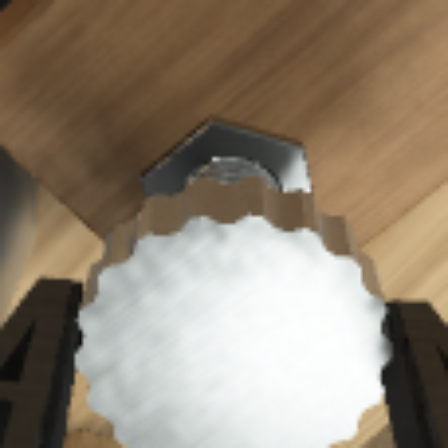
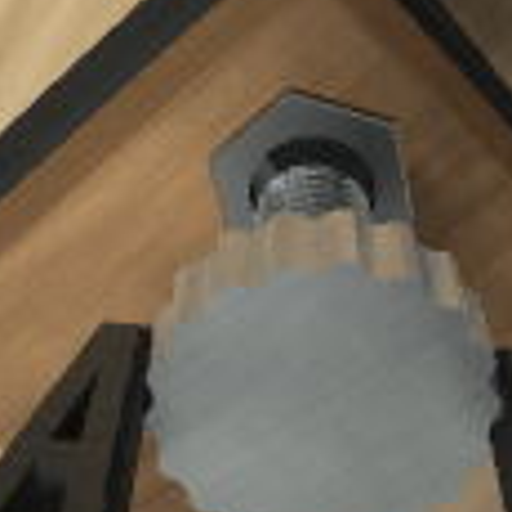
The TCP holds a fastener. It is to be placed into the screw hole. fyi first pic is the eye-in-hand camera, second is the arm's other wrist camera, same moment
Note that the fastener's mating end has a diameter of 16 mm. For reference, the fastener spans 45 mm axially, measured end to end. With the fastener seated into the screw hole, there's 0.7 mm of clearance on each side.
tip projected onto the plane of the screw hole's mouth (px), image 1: x=232, y=196
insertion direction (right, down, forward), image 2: [-0.01, -0.37, 0.93]
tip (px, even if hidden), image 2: x=312, y=213
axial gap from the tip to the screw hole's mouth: 2.0 mm
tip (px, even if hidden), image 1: x=232, y=202
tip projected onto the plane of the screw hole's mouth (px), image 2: x=312, y=206
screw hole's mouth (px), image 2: x=312, y=194
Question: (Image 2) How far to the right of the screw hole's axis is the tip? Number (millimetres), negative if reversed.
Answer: -0.1
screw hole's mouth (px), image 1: x=231, y=206
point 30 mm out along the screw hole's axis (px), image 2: x=315, y=306
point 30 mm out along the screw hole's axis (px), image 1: x=235, y=309
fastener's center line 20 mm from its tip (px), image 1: x=232, y=262
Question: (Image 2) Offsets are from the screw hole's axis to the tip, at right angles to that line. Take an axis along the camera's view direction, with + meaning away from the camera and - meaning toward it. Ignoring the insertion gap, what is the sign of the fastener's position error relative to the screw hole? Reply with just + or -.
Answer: +
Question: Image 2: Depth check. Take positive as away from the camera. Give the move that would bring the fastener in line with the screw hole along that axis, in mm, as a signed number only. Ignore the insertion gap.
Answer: -1.8
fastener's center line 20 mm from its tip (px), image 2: x=316, y=292
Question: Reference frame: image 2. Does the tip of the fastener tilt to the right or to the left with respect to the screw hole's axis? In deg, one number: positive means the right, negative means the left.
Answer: -1
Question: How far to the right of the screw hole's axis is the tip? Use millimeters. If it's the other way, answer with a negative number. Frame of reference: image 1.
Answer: 0.2
